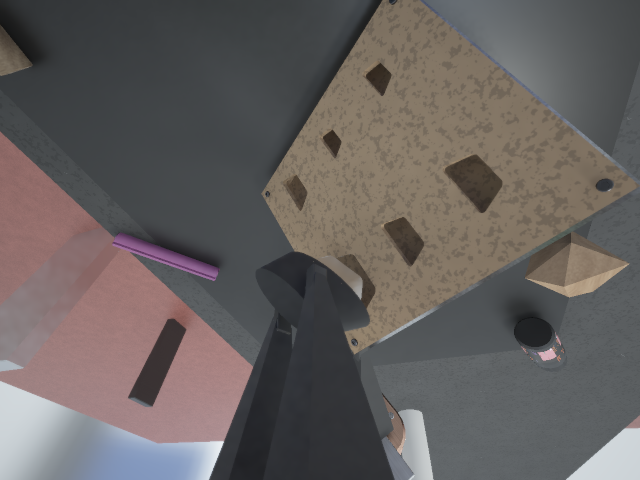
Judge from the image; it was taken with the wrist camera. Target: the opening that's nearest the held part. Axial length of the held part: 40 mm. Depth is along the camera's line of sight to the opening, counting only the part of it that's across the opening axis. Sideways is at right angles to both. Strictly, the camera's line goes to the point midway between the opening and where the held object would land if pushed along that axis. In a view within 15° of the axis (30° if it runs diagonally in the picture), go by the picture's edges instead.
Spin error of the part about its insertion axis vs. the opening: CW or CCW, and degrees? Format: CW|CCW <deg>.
CCW 22

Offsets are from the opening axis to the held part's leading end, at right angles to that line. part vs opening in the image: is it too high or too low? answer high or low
high

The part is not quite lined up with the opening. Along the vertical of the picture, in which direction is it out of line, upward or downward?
Upward

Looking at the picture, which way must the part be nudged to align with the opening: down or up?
Down

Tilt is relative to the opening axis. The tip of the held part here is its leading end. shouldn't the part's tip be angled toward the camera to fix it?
yes

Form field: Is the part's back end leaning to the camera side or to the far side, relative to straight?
The back end leans 2° to the camera side.
